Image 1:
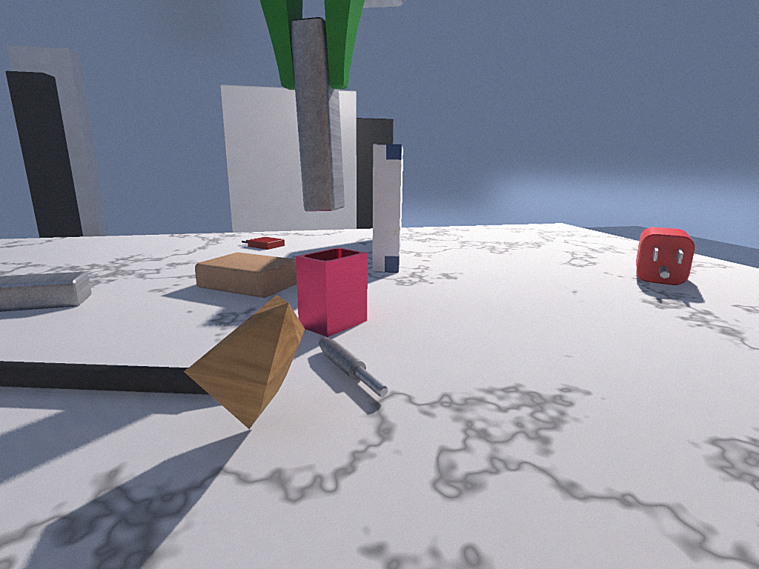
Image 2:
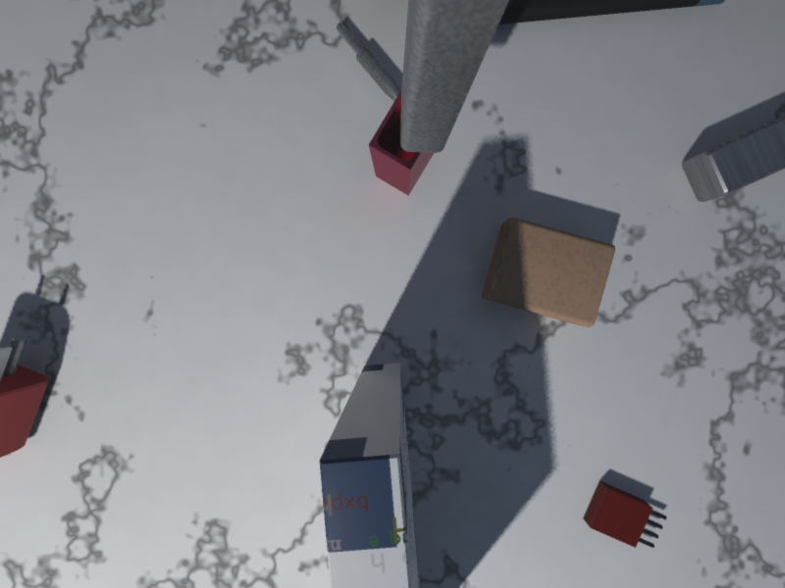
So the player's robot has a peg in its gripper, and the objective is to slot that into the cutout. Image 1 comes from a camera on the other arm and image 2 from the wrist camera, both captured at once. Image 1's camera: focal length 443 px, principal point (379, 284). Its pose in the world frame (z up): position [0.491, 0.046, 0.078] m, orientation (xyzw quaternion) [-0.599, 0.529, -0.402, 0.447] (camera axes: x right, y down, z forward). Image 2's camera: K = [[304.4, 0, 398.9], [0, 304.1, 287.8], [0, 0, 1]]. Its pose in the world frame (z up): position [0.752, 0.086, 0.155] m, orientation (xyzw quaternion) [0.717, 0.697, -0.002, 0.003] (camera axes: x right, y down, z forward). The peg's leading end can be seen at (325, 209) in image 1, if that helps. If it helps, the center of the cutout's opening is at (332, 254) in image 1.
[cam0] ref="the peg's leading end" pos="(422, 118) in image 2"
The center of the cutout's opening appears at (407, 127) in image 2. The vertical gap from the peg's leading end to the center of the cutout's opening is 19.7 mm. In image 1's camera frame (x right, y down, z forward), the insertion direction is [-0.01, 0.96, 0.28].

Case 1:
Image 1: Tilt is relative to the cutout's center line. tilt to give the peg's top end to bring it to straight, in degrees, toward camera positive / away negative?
+2.4°
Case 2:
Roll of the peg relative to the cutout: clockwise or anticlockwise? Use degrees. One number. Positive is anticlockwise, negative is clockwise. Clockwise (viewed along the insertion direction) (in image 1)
30.0
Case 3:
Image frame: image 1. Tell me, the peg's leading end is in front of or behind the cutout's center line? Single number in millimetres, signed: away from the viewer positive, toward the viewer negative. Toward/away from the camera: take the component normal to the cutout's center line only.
8.4
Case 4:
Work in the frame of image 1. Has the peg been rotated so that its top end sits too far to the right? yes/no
no
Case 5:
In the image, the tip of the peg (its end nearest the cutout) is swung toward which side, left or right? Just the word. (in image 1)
right
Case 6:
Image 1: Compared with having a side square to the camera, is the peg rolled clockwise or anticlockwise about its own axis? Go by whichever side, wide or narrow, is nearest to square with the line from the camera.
clockwise
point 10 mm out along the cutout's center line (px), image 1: (331, 232)
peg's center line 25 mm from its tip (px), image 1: (321, 153)
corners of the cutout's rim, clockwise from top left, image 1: (300, 256), (338, 248), (362, 252), (325, 261)
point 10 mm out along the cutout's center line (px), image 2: (407, 113)
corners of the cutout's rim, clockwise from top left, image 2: (405, 91), (440, 111), (409, 164), (374, 143)
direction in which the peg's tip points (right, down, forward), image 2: [-0.04, -0.03, 1.00]
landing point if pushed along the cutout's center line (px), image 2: (419, 146)
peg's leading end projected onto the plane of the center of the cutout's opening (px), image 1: (326, 250)
